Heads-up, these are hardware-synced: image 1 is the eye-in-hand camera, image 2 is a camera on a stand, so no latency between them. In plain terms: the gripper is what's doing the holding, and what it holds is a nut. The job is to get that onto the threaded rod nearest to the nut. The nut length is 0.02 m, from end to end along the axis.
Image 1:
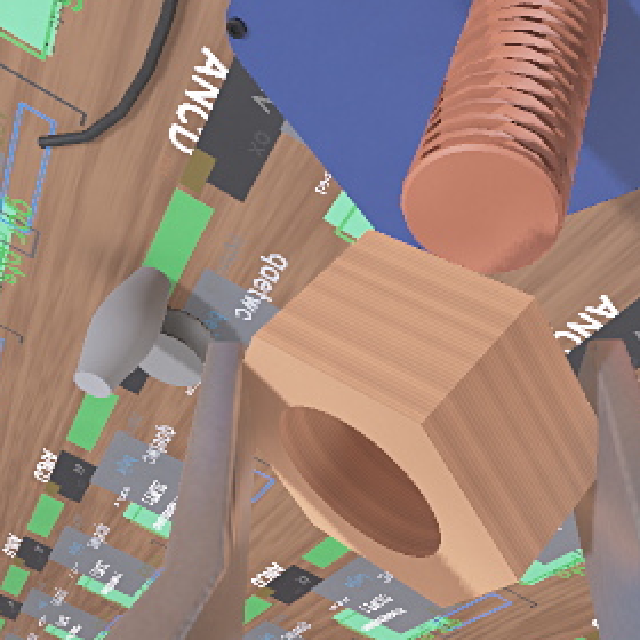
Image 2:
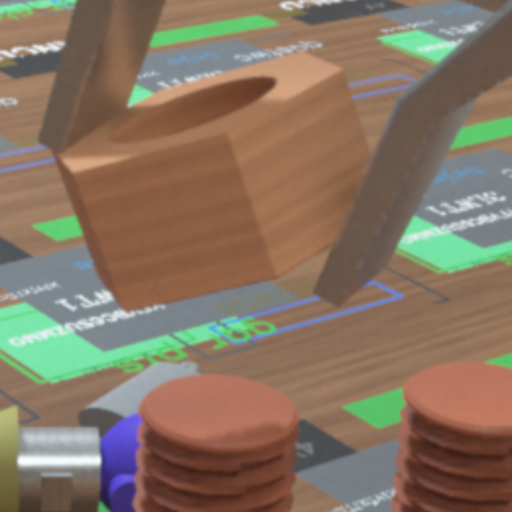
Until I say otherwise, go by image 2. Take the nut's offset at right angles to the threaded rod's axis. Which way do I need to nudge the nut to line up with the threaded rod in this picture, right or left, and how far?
Left, 1 mm
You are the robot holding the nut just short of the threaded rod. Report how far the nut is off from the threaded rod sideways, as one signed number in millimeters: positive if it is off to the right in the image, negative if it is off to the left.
+1 mm
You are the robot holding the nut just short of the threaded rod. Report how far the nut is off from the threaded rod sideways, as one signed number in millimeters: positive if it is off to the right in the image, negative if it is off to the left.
+1 mm
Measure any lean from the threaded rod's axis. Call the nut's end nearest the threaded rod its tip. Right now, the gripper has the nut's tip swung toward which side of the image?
Right
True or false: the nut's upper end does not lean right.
true
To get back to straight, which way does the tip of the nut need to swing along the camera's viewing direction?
Away from the camera
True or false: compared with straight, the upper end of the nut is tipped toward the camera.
False
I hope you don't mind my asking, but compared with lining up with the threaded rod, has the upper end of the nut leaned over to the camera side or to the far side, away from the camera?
Far side
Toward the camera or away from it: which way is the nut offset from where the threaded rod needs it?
Toward
